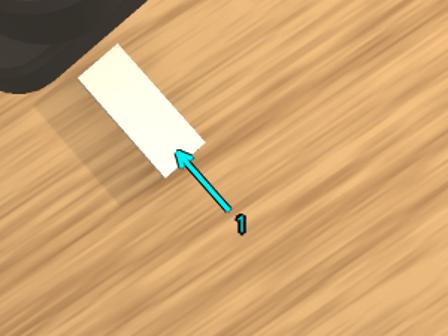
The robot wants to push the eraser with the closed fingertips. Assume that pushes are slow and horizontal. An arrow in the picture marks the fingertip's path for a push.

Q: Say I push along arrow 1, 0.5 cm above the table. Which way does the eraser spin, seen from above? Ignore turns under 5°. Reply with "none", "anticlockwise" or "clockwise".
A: none
